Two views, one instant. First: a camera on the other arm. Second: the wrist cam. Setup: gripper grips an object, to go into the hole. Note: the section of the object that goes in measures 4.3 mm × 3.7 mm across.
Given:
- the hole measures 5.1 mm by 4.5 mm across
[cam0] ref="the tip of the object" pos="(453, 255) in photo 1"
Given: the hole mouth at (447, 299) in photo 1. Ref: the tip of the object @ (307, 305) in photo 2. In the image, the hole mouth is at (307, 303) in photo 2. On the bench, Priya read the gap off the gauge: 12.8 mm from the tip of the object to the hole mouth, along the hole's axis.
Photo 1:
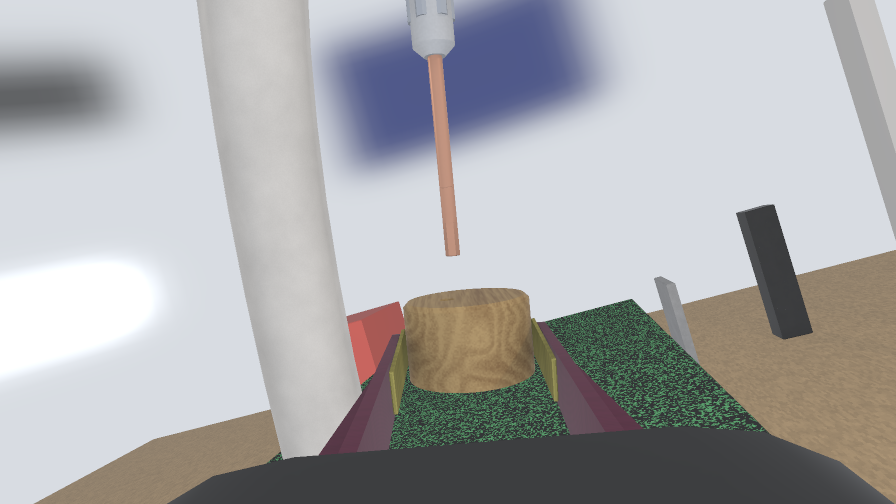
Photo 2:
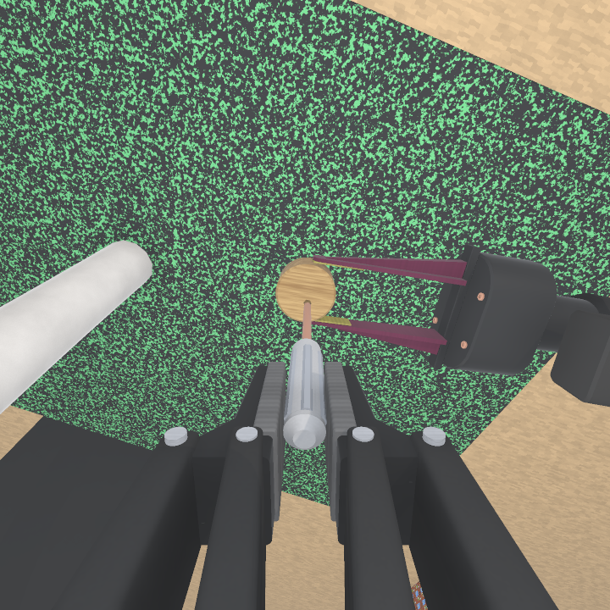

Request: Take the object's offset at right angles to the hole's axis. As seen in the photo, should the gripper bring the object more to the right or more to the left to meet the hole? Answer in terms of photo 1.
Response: It should bring it more to the left.
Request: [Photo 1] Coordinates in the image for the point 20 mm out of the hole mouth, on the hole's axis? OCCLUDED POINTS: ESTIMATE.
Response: (441, 232)
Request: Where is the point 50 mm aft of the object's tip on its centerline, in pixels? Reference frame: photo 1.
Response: (437, 86)
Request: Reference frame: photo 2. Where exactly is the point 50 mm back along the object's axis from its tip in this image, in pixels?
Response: (306, 340)
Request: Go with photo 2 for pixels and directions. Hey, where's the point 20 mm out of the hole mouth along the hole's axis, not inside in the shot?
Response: (307, 314)
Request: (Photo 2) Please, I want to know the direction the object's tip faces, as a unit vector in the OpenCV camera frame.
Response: [0.01, -0.32, 0.95]
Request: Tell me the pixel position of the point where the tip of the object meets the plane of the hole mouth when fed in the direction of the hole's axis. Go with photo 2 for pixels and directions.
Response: (307, 298)
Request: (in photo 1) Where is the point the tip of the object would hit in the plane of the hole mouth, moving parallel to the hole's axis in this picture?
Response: (456, 298)
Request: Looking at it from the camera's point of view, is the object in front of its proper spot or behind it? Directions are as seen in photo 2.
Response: front
